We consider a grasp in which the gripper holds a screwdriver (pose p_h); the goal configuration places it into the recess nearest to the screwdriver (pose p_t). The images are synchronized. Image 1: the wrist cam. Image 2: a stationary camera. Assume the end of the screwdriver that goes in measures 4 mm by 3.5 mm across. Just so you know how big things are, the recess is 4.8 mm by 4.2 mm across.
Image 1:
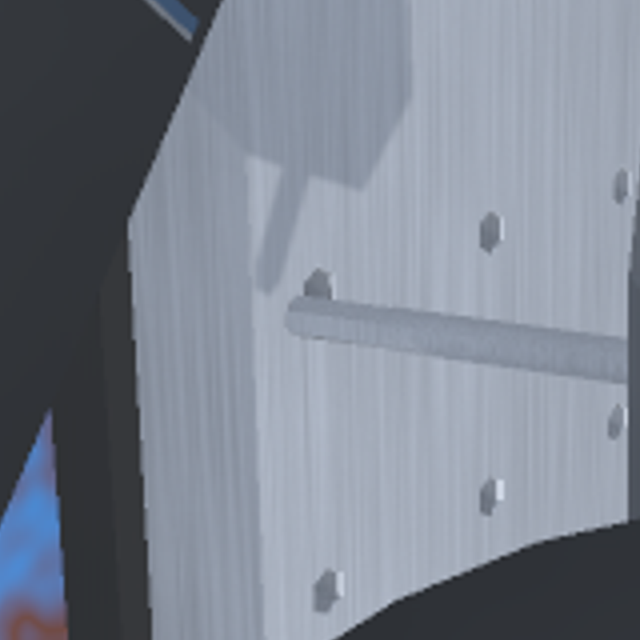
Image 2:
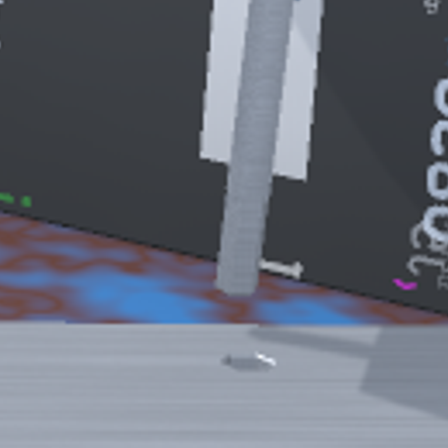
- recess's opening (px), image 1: [319, 292]
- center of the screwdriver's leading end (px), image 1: [295, 315]
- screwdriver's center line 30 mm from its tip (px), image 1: [599, 357]
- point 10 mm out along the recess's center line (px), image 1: [405, 307]
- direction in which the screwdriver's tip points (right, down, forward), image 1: [-0.94, -0.13, 0.31]
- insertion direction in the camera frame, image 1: [-0.90, -0.17, 0.41]
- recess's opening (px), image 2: [248, 362]
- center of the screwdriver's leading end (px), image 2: [236, 289]
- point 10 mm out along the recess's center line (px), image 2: [257, 258]
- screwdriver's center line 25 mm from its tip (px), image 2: [266, 40]
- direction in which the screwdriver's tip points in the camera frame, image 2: [-0.12, 0.91, 0.40]
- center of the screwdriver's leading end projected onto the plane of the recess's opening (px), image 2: [232, 328]
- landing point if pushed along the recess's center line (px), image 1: [260, 309]
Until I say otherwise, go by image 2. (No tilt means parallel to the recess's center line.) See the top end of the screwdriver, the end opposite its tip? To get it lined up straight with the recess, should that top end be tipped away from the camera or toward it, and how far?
Away from the camera, 6 degrees.
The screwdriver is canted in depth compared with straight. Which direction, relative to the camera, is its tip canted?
Away from the camera
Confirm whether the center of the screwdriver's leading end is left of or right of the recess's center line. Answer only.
left
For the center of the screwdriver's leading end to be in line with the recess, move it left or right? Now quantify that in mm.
right, 1.7 mm
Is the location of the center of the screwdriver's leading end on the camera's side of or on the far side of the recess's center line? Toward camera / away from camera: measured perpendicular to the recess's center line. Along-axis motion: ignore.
far side
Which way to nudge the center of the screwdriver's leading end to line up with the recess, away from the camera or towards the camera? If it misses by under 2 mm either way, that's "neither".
towards
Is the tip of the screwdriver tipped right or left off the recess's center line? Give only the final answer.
left
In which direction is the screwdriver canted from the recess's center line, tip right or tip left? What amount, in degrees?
left, 2 deg
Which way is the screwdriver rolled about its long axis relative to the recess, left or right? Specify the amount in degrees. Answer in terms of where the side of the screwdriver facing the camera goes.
Unclear from this view: somewhere between 9 deg left and 29 deg right. I'd look again from closer, or from another side.
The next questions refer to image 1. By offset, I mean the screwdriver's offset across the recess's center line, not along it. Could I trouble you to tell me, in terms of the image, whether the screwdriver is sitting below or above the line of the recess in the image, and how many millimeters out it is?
Below, 2.5 mm
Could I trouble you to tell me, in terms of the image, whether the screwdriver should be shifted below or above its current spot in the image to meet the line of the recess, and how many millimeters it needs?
Above, 2.5 mm
